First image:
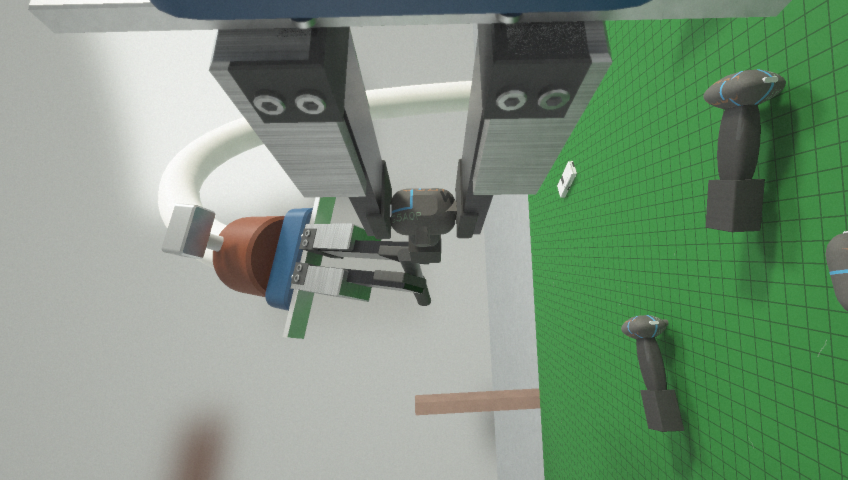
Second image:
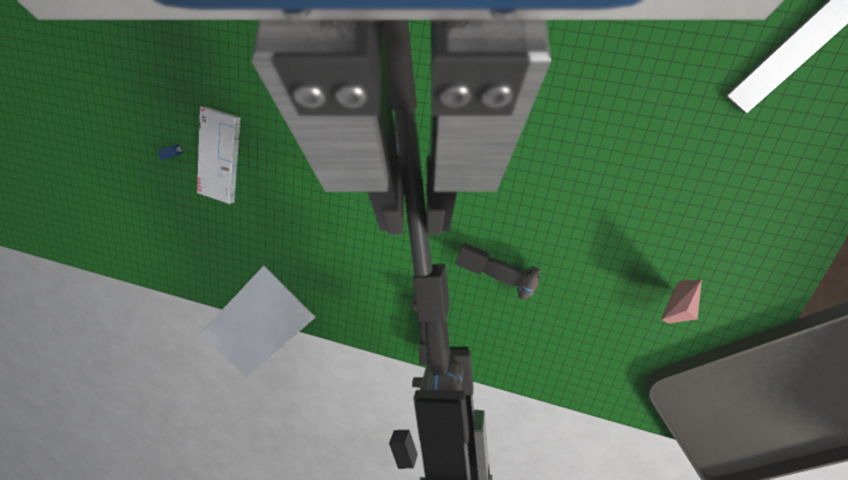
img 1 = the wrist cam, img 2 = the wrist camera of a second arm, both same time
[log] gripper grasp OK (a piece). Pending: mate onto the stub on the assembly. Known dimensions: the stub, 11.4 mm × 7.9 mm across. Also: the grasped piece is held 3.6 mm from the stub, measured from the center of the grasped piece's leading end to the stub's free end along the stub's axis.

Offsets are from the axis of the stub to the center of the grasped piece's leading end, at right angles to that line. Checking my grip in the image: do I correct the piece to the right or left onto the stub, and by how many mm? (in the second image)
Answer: Left, 3.0 mm
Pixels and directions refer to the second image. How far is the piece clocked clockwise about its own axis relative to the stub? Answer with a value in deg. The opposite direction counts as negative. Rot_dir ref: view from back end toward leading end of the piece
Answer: -1
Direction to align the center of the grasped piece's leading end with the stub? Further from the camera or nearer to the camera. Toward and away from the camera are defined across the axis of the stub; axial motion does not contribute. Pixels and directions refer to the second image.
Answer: Nearer
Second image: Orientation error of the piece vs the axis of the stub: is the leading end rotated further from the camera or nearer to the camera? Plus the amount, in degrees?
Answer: Nearer, 2°
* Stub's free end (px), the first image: (406, 254)
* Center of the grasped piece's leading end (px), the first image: (425, 251)
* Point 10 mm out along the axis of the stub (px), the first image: (405, 249)
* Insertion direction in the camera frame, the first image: [0.06, 0.31, 0.95]
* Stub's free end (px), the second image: (423, 271)
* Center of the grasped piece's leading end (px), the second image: (429, 270)
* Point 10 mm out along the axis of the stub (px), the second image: (425, 291)
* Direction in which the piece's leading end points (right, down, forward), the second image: [-0.11, -0.95, -0.29]
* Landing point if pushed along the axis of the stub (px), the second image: (428, 263)
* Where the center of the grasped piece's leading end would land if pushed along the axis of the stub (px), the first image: (426, 253)
